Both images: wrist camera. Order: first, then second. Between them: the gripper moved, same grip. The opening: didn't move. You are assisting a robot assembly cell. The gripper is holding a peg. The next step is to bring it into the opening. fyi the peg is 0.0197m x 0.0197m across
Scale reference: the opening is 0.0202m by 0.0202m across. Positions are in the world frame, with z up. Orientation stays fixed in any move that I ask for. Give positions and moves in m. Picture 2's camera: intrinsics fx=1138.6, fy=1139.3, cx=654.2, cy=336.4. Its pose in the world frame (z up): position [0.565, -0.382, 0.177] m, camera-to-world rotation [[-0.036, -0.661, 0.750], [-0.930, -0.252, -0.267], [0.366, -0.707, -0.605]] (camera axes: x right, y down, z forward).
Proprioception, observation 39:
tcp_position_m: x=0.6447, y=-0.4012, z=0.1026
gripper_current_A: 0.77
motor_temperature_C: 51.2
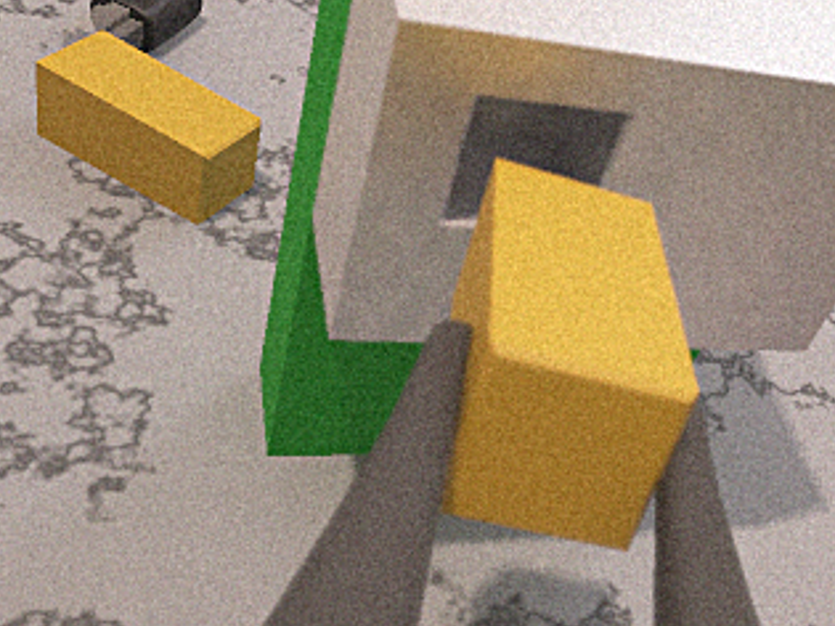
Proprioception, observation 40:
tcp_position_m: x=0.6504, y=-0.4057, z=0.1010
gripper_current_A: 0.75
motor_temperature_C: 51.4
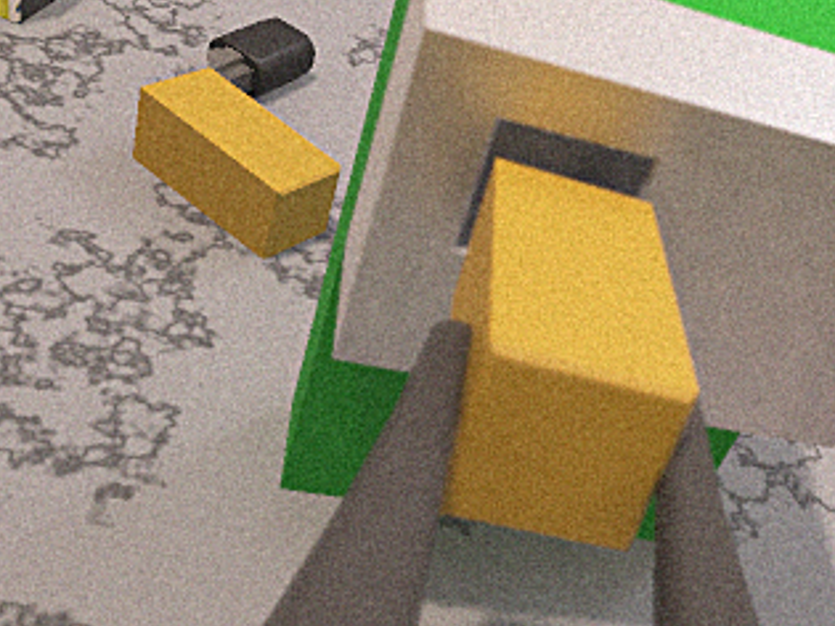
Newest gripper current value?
0.75 A
